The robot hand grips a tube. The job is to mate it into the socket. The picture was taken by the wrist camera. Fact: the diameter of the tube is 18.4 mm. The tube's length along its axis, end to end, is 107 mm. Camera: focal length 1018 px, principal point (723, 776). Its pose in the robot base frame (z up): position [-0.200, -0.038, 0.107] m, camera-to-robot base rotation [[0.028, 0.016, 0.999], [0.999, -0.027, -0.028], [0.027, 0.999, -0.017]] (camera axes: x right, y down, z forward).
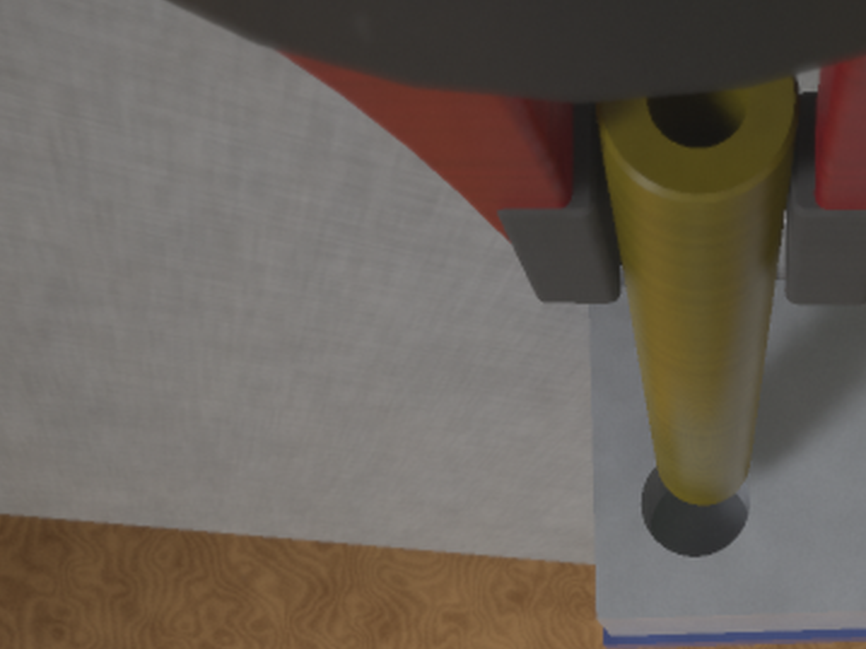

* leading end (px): (703, 457)
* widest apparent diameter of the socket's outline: 109 px
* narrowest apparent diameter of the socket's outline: 107 px
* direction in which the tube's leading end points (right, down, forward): [-0.02, -0.01, 1.00]
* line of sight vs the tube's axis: 17°
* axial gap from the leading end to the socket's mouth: 11.7 mm
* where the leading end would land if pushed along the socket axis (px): (706, 476)
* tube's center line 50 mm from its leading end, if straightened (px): (686, 343)
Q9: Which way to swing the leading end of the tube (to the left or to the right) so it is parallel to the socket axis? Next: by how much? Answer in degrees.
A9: right, 2°
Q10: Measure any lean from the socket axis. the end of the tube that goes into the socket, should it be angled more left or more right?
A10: right
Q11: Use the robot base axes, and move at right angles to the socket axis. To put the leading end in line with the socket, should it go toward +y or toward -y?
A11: -y
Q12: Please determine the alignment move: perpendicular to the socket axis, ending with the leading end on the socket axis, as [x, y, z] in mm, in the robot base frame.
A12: [0.0, -2.3, 5.3]
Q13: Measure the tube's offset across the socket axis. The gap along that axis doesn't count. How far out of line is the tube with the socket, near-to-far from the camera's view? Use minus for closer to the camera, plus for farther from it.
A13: +4.9 mm
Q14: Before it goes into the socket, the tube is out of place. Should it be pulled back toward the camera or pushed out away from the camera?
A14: Pulled back
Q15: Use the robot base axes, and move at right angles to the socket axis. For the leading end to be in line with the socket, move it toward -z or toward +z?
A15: +z
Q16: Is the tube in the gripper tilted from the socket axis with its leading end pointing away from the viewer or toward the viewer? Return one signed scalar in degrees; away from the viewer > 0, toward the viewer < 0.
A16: 2
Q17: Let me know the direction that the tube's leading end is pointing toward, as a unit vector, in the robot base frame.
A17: [1.00, -0.04, -0.03]
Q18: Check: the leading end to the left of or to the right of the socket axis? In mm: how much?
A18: right, 3.0 mm
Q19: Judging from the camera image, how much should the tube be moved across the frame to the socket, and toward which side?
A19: 3.0 mm toward the left
